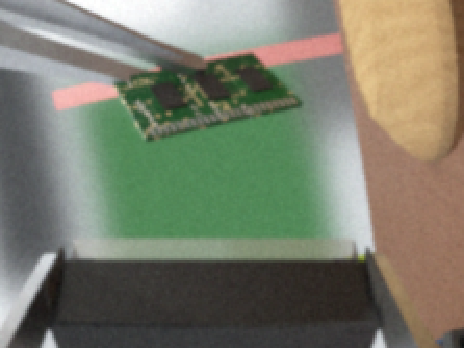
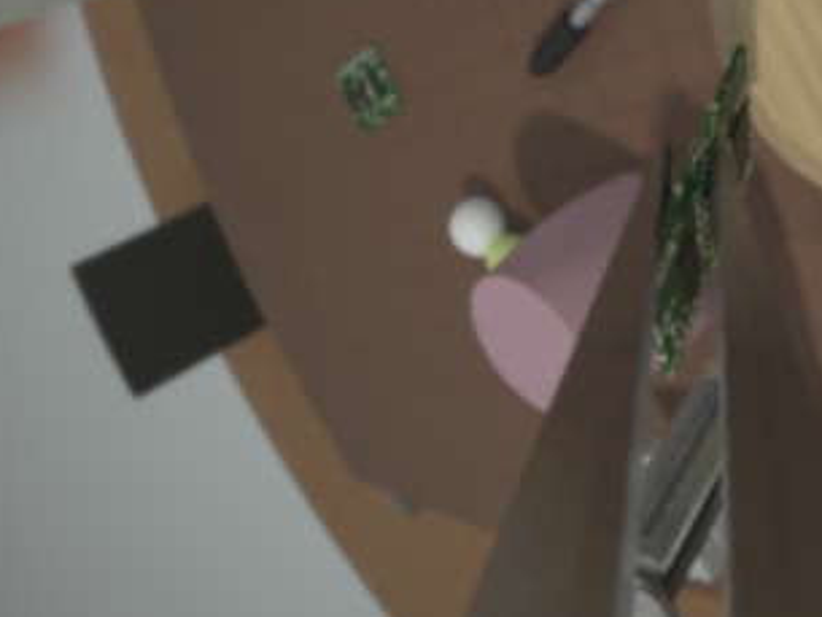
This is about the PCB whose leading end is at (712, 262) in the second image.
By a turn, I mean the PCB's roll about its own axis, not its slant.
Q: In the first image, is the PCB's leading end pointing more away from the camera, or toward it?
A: Toward
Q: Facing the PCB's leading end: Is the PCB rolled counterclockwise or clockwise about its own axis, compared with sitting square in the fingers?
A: Counterclockwise
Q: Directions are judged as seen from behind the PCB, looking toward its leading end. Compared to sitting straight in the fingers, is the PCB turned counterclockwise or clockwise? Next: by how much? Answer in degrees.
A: Clockwise, 18°
